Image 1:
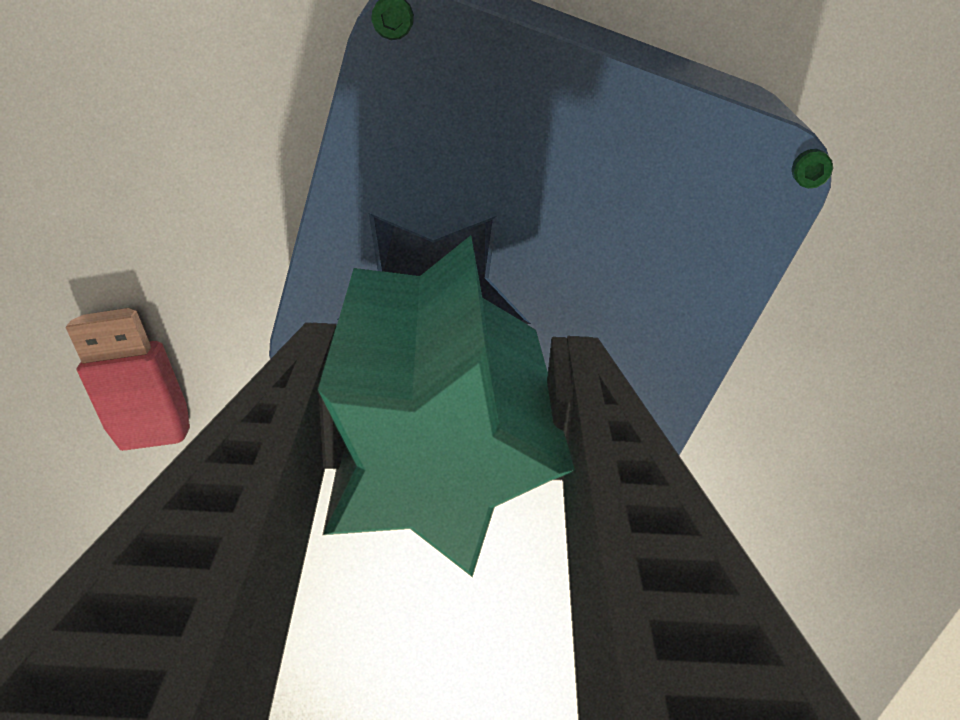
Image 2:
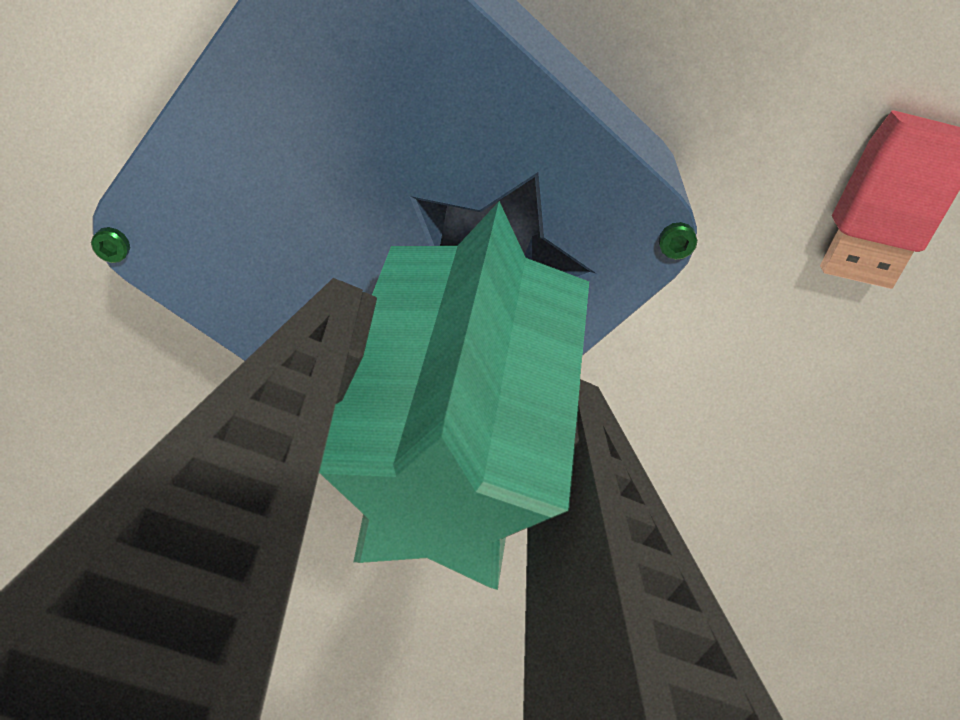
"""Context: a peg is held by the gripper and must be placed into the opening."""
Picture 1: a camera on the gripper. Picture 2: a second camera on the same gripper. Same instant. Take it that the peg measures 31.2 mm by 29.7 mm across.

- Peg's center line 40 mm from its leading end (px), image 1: (435, 440)
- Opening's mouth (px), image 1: (433, 293)
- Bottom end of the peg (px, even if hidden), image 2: (486, 285)
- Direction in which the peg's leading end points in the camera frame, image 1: [-0.04, -0.39, 0.92]

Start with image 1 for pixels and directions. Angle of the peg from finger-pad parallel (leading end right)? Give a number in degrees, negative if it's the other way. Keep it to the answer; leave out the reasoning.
-3

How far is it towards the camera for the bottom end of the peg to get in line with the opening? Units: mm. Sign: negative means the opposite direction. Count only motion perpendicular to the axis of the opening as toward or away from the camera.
0.8

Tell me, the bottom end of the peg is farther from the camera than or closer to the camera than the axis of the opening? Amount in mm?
Farther, 0.8 mm

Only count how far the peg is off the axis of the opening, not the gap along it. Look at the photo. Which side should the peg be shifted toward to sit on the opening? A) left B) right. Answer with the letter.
A
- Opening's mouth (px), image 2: (492, 262)

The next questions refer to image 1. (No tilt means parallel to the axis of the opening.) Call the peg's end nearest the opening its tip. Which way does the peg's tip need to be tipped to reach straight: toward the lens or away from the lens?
Toward the lens, by 8°.
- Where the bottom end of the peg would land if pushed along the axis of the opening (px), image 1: (438, 297)

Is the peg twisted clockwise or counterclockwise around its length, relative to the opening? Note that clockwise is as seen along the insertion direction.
Counterclockwise
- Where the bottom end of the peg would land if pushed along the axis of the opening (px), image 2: (489, 256)
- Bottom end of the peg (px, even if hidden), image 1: (436, 324)
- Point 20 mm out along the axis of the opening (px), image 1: (426, 352)
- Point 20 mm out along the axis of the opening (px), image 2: (487, 326)
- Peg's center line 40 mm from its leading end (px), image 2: (442, 472)

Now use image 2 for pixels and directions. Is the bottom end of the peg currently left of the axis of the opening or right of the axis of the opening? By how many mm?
Left, 0.6 mm
